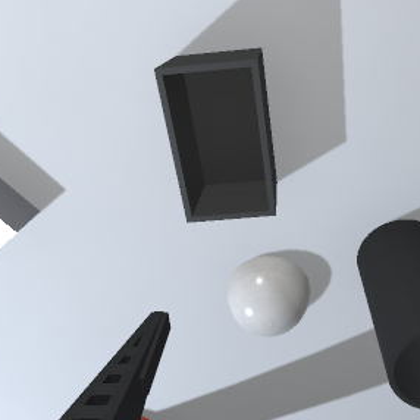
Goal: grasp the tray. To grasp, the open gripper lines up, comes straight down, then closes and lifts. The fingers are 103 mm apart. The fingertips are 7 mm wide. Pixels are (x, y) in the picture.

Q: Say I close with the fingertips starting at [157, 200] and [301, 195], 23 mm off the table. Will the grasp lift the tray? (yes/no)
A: yes
